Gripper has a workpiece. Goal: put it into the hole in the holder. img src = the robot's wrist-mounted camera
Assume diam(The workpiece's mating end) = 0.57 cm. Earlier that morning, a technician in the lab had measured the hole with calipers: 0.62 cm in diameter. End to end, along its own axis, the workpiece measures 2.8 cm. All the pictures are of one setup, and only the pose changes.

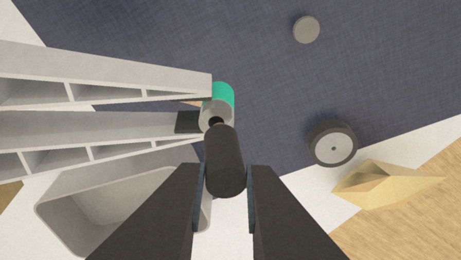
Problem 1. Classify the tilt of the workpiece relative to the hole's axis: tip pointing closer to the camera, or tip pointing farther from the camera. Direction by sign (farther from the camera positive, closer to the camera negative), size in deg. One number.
0

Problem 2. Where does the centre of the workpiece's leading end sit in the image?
[219, 128]

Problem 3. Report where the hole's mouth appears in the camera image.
[216, 123]

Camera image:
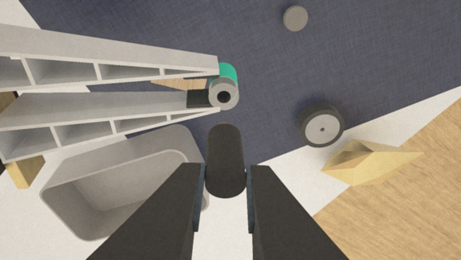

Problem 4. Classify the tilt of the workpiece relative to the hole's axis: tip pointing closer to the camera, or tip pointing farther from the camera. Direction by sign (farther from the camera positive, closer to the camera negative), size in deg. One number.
0

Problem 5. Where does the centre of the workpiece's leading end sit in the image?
[224, 128]

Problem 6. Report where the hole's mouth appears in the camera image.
[223, 97]

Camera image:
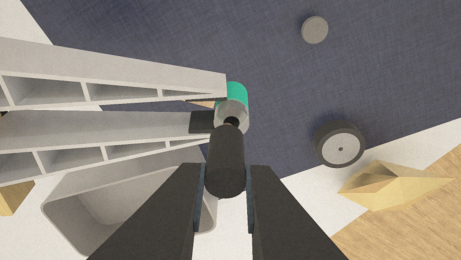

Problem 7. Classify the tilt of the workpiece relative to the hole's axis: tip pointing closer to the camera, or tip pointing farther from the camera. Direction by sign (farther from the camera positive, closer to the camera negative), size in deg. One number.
0

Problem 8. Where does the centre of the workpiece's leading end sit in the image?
[227, 129]

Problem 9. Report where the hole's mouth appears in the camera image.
[231, 123]

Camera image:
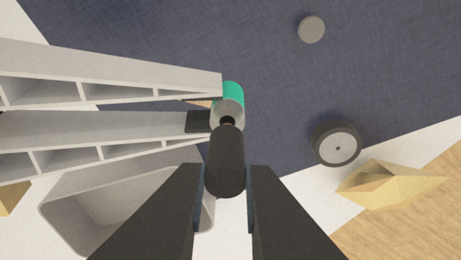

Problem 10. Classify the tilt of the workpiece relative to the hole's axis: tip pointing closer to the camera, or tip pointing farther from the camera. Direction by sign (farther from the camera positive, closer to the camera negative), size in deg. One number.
0

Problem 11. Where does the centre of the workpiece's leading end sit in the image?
[227, 129]

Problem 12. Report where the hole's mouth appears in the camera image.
[227, 122]

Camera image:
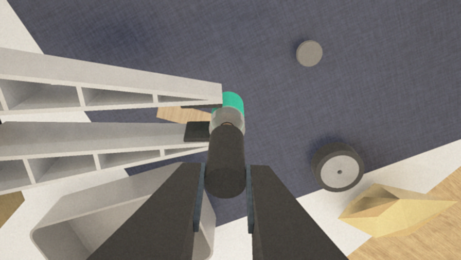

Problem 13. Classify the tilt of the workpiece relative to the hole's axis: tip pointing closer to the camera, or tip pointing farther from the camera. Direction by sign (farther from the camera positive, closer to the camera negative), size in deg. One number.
-6

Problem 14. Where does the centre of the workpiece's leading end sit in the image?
[227, 129]

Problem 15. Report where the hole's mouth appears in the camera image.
[227, 129]

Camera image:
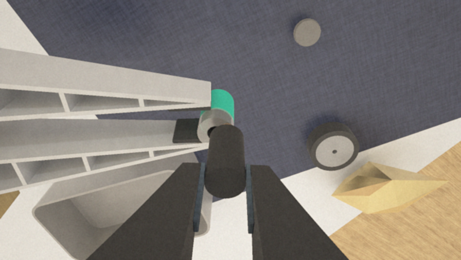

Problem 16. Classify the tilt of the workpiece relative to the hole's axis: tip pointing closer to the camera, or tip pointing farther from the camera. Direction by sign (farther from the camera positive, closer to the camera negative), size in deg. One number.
0

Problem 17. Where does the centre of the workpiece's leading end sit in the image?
[227, 129]

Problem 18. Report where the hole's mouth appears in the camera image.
[215, 133]

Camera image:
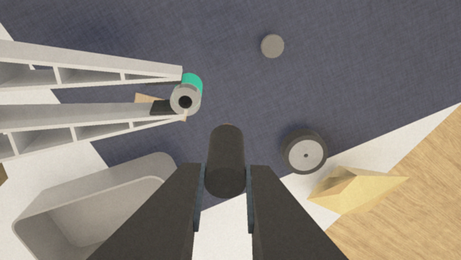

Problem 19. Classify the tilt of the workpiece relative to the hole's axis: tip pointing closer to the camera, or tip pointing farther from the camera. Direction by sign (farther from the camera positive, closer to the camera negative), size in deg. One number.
-7

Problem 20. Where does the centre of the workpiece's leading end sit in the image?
[227, 129]

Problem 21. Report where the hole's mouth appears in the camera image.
[185, 102]

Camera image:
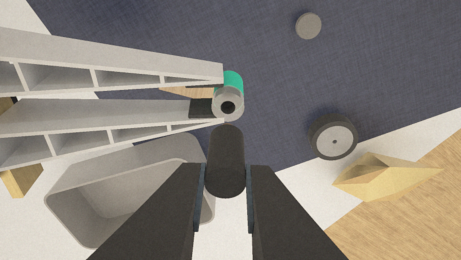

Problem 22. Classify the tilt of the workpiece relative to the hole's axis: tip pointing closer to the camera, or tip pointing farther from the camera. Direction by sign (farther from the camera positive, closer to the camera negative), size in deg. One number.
0

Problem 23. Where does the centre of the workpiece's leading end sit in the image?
[227, 129]

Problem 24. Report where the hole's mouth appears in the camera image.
[227, 107]
